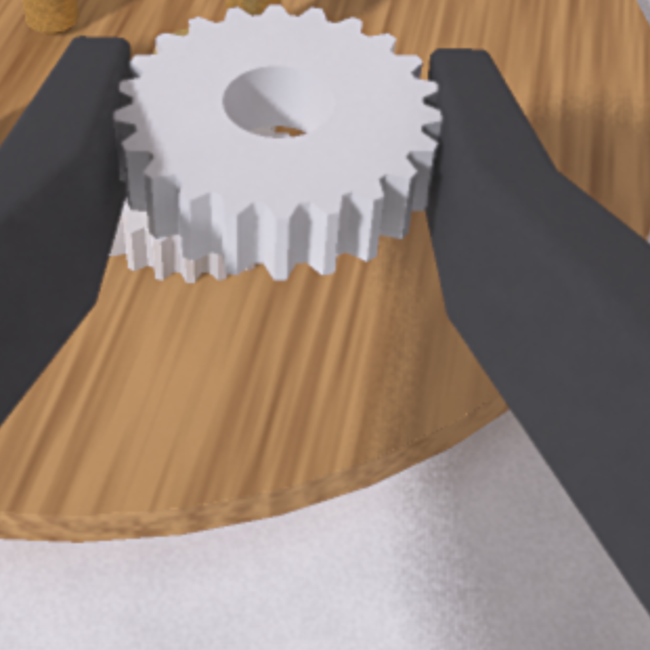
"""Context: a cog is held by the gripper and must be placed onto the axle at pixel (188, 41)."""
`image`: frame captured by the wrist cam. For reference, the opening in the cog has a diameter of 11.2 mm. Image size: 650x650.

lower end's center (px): x=276, y=161
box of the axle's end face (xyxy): [167, 28, 209, 54]
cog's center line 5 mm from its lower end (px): x=277, y=125
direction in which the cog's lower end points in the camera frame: [-0.01, 0.73, 0.69]
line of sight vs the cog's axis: 47 degrees
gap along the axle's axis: 14.6 mm
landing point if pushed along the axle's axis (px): x=273, y=255
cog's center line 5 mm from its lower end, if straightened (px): x=277, y=125
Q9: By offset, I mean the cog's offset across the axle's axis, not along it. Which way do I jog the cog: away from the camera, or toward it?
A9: away
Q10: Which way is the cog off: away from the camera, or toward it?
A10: toward
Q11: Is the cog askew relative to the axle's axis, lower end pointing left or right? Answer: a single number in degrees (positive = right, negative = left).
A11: 0
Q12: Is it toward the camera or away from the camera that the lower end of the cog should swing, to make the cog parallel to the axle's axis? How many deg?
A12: 0 degrees
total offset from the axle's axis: 41.1 mm
